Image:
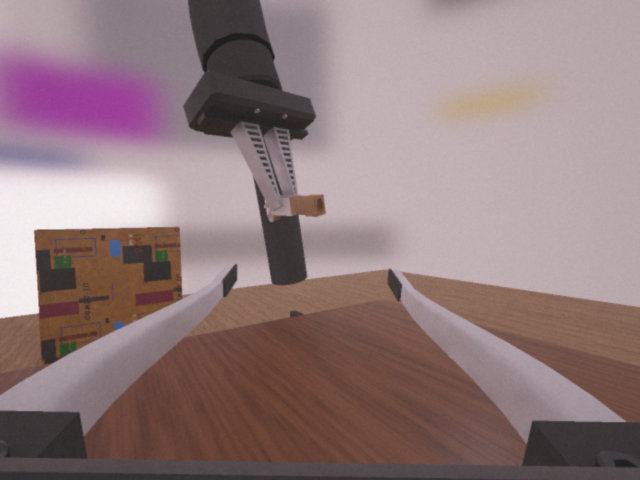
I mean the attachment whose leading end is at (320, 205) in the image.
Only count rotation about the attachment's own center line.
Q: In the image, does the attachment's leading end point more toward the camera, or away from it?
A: toward
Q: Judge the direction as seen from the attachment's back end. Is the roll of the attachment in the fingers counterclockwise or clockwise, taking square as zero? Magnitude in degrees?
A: clockwise, 8°
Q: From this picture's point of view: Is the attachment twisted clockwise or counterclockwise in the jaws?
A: counterclockwise
